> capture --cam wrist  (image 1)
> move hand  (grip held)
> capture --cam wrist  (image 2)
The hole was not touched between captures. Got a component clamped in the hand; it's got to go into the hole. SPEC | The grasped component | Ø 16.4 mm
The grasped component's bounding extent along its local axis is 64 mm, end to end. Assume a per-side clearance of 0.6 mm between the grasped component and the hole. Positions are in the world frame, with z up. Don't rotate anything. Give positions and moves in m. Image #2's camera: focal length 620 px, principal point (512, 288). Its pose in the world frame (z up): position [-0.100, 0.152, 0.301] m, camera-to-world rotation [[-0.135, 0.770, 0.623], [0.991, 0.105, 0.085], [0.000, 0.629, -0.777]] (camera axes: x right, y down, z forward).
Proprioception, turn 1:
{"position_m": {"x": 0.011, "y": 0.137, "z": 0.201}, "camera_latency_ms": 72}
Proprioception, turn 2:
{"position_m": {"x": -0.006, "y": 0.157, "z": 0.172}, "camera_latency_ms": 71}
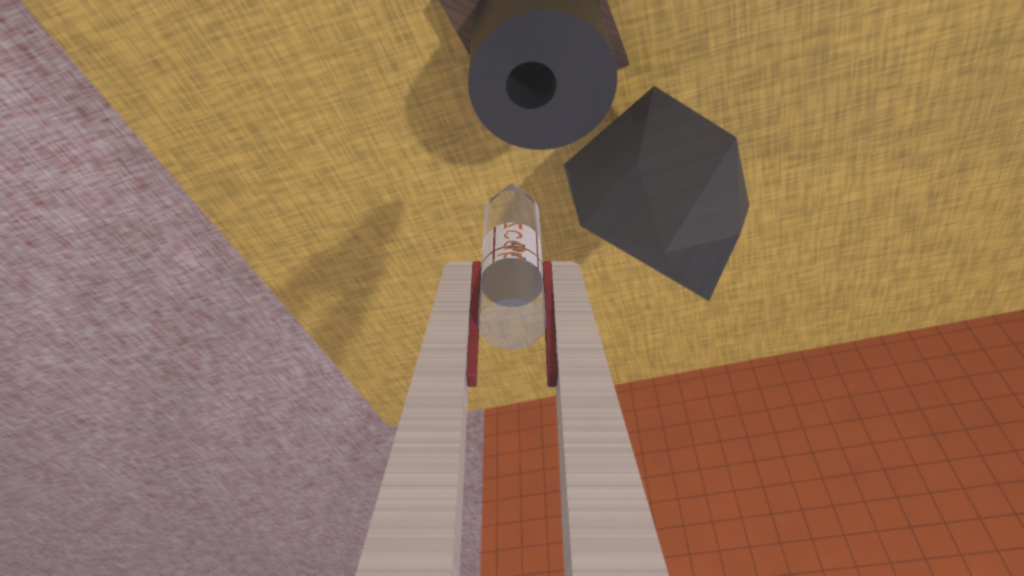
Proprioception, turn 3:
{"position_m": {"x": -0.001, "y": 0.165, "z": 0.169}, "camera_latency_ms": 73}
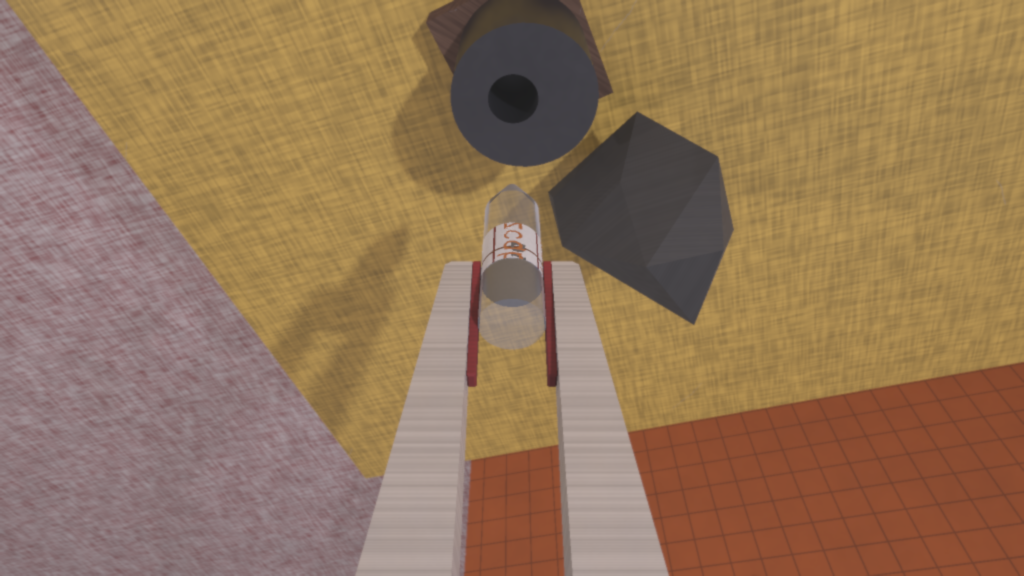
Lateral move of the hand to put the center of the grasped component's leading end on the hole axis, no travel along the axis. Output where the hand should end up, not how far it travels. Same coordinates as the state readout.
{"x": -0.017, "y": 0.163, "z": 0.169}
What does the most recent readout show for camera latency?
73 ms
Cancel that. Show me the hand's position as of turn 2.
{"x": -0.006, "y": 0.157, "z": 0.172}
